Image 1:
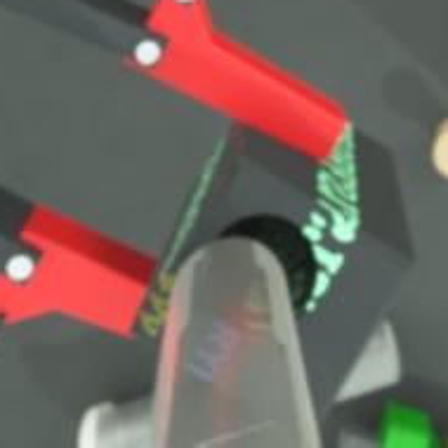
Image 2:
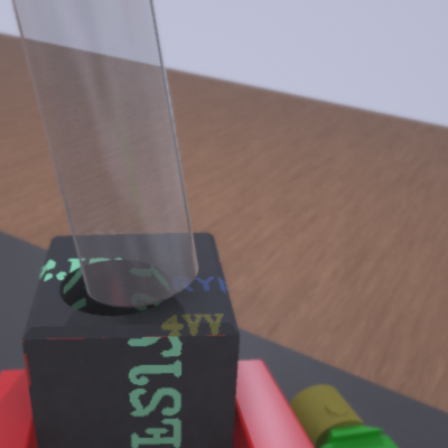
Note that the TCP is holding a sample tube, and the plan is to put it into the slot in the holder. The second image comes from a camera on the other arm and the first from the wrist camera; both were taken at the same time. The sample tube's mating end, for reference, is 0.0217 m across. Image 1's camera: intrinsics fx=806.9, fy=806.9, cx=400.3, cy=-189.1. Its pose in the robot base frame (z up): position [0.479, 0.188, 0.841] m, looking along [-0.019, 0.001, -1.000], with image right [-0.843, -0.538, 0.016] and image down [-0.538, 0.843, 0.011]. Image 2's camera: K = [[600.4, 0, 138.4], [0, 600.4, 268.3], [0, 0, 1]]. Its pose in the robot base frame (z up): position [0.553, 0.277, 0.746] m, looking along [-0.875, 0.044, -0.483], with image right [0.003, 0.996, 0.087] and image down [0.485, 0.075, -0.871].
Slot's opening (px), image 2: (115, 285)
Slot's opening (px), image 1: (260, 273)
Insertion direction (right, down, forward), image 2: [0.02, 0.88, 0.47]
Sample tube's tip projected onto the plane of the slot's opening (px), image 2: (143, 293)
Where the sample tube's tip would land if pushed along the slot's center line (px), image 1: (230, 290)
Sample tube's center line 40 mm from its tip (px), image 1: (231, 407)

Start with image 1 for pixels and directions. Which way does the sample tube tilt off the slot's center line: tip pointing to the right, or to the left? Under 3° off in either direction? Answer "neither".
Left

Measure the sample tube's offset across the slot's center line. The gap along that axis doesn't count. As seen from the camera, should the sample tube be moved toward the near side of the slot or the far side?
near

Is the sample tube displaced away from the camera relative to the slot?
Yes
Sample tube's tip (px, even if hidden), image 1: (228, 297)
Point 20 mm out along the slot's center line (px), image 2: (110, 190)

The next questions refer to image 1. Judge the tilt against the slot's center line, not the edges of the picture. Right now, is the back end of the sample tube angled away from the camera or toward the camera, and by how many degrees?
Toward the camera, 8 degrees

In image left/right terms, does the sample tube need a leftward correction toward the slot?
No

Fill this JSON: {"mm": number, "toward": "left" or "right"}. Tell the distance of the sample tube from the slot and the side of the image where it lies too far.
{"mm": 5.1, "toward": "left"}
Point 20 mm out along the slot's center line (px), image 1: (250, 331)
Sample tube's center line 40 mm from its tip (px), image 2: (97, 66)
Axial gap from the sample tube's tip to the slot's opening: 2.8 mm
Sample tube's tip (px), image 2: (142, 281)

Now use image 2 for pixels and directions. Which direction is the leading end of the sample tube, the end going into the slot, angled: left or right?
right

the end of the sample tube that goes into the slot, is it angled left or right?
right
